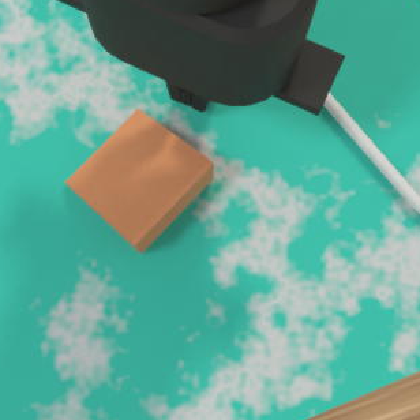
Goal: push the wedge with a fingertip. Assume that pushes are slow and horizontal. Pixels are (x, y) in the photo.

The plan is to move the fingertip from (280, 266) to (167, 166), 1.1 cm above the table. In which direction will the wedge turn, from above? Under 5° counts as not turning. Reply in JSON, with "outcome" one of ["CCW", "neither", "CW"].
{"outcome": "CCW"}
